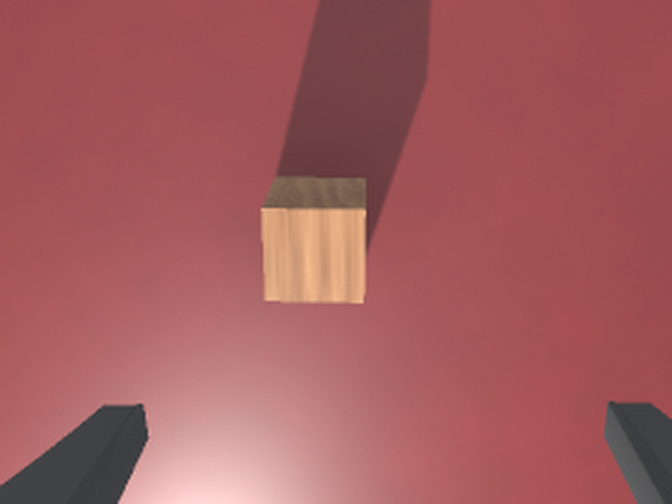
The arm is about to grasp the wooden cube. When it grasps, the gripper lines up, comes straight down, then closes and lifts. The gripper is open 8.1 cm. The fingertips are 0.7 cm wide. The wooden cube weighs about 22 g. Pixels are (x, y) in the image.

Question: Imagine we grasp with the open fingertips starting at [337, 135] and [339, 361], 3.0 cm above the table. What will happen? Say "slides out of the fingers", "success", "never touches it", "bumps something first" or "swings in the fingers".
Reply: success
